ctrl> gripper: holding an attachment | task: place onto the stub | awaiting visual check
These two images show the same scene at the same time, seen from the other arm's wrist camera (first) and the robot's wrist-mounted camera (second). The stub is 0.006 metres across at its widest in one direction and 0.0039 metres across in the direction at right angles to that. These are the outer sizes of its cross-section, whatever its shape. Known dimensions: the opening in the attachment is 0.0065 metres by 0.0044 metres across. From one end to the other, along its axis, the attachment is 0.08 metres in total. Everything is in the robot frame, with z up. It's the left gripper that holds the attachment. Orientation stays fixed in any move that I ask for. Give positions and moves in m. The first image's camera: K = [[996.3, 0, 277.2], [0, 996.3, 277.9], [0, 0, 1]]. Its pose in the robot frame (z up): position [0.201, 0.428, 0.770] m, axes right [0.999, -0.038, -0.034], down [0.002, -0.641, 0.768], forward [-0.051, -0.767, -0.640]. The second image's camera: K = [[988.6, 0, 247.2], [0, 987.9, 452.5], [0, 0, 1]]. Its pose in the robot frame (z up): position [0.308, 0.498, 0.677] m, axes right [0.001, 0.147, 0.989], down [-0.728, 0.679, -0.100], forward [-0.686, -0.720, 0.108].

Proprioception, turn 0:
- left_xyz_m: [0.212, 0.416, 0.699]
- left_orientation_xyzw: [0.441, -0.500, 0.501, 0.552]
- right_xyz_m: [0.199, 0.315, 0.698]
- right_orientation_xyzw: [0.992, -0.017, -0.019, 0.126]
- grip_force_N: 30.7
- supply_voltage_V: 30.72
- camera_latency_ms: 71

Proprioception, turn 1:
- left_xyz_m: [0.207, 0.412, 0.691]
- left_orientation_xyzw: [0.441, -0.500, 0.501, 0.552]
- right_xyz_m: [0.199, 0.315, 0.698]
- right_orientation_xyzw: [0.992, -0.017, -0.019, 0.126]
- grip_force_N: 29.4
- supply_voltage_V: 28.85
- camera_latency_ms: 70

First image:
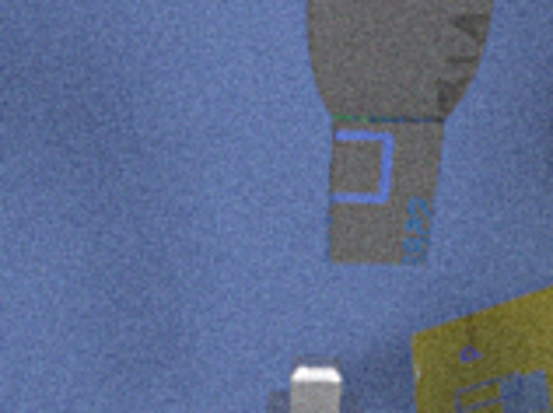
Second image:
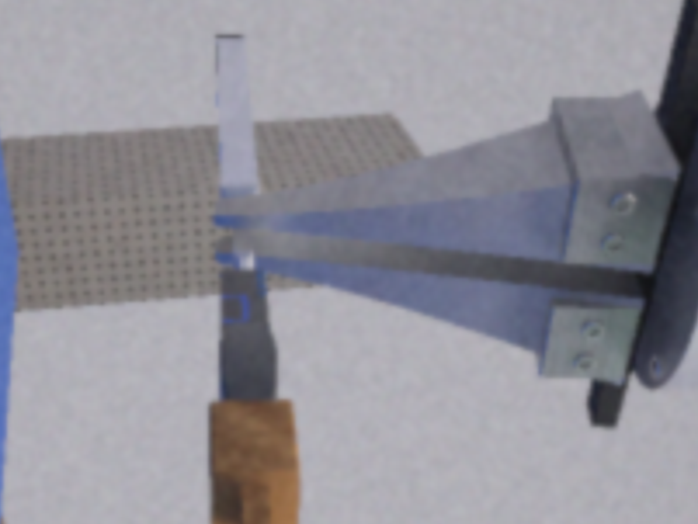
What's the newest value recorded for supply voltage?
28.85 V

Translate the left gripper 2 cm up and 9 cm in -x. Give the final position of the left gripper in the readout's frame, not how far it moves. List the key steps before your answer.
Now at [0.207, 0.412, 0.691]
Move by [-0.090, 0.000, 0.020]
x: 0.207 - 0.090 = 0.117
y: 0.412 + 0.000 = 0.412
z: 0.691 + 0.020 = 0.711
Final answer: [0.117, 0.412, 0.711]

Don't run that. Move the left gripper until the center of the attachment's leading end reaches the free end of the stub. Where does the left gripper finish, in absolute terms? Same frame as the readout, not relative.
[0.201, 0.393, 0.694]

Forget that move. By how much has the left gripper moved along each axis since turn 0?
[-0.005, -0.004, -0.008]
